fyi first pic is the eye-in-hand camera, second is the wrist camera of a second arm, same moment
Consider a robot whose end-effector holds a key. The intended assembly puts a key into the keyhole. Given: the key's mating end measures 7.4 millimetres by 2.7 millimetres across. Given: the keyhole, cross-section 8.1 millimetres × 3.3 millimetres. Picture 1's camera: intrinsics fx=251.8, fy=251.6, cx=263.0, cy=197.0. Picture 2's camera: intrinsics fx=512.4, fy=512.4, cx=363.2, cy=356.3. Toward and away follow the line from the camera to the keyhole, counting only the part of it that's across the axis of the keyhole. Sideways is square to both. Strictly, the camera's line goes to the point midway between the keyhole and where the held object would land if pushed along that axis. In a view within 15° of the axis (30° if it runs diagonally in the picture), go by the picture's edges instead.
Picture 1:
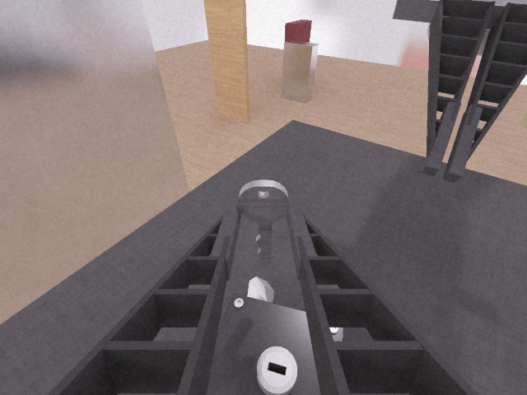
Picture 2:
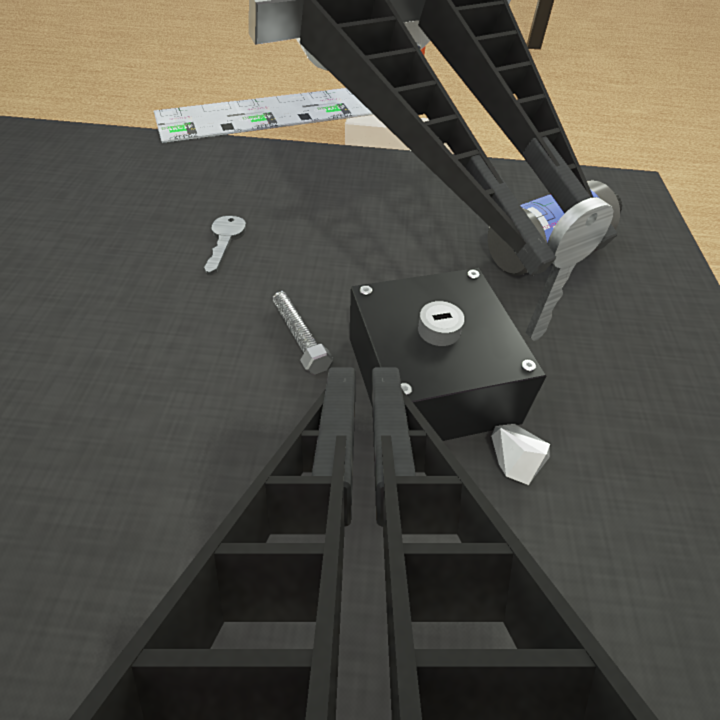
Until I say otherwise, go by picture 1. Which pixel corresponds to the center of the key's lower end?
(263, 264)
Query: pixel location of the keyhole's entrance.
(277, 368)
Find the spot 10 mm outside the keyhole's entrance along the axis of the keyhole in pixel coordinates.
(277, 361)
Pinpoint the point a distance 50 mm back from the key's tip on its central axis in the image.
(263, 186)
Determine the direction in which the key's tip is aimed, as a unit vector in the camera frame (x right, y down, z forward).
[0.00, 0.75, 0.66]
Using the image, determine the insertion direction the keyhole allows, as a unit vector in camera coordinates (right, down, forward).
[0.00, 0.75, 0.66]
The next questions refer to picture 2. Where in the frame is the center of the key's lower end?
(533, 337)
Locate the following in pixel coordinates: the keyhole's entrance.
(442, 316)
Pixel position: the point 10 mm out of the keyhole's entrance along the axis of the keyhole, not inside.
(446, 298)
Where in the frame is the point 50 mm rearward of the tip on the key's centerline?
(589, 208)
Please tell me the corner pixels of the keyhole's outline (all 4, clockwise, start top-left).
(431, 315), (450, 312), (453, 317), (434, 320)
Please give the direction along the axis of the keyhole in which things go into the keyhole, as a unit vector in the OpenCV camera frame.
[-0.04, 0.65, 0.76]
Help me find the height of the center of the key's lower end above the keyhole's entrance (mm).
21.9 mm
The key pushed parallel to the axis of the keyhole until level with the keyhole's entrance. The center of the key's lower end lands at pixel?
(516, 377)
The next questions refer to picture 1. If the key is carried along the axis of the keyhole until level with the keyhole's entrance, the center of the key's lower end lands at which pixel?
(263, 286)
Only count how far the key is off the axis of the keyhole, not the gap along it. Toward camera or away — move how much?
38.6 mm toward the camera.
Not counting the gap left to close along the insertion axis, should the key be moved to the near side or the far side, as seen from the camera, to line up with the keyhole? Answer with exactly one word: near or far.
near
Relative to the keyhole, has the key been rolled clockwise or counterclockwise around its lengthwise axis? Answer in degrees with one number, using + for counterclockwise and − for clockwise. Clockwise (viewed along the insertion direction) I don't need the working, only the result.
15
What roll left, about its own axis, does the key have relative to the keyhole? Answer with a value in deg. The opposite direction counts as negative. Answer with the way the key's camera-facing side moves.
-15
